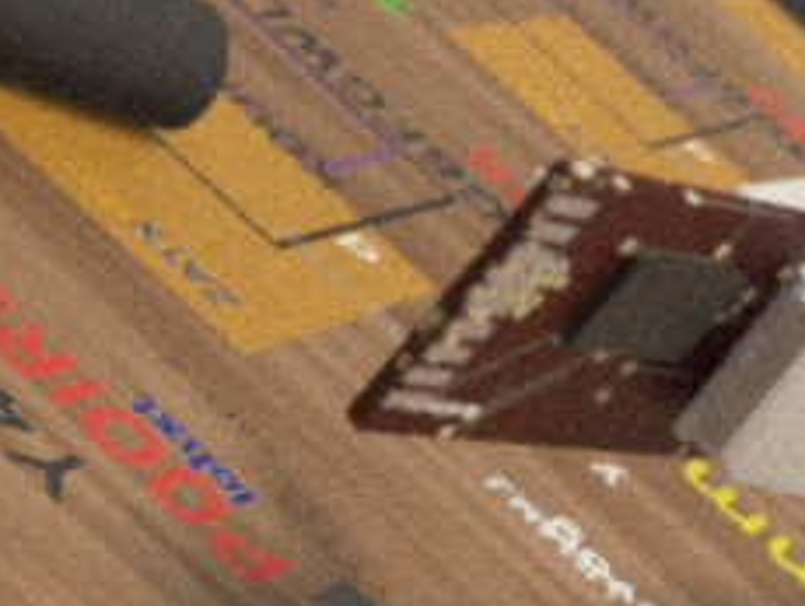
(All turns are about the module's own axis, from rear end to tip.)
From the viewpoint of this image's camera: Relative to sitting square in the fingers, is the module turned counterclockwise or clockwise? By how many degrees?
4.3° clockwise

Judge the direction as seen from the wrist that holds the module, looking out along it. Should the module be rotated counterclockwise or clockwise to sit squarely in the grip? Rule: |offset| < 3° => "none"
Clockwise

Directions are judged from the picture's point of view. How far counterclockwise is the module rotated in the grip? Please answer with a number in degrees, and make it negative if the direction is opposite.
-4.3
